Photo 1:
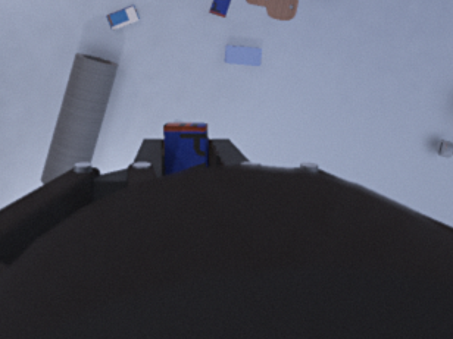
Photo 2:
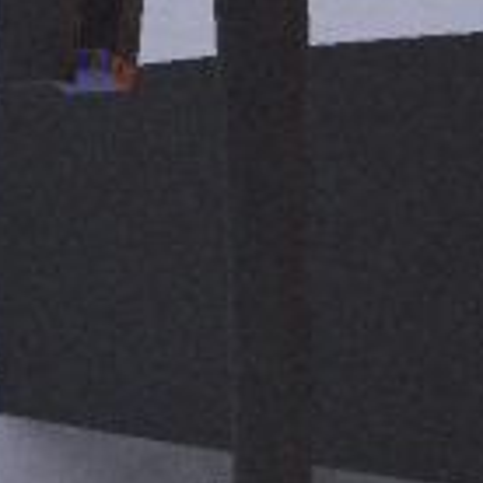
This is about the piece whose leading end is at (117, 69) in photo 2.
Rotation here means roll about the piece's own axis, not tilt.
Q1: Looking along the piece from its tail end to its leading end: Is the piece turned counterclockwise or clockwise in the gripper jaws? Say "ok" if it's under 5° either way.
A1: Counterclockwise
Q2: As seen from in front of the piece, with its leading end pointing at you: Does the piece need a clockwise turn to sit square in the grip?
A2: No
